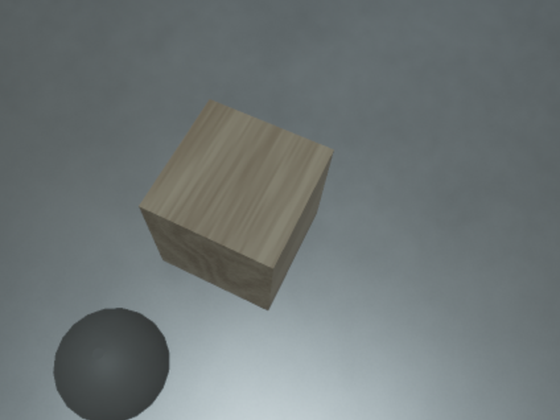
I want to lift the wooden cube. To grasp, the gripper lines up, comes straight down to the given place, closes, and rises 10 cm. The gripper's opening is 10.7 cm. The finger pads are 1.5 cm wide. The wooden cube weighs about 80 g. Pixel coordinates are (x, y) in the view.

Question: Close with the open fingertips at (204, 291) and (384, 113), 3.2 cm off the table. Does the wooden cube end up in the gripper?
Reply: Yes.
